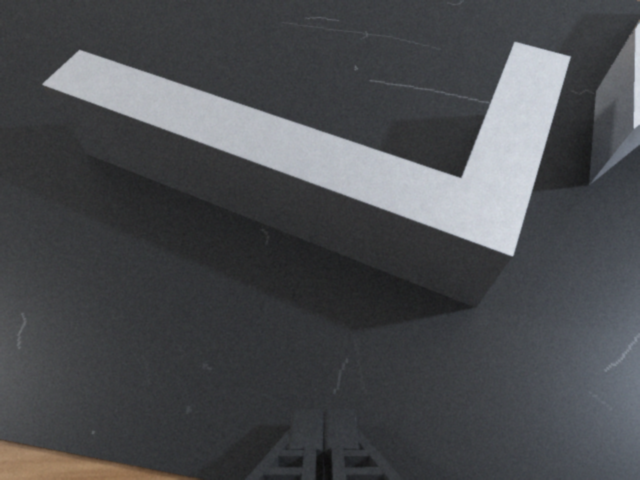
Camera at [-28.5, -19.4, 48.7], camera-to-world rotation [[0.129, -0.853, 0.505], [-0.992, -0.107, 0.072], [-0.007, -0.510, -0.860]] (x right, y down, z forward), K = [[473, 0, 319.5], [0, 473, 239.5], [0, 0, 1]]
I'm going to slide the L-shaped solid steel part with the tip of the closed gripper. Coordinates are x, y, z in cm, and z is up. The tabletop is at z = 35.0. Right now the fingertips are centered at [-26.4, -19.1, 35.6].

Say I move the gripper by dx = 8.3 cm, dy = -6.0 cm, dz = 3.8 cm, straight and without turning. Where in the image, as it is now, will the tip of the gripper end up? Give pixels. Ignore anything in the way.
[579, 108]

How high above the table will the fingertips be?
4.4 cm

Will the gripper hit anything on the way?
Yes

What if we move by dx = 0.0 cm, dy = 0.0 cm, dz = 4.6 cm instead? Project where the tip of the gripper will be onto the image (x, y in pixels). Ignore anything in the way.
[323, 379]
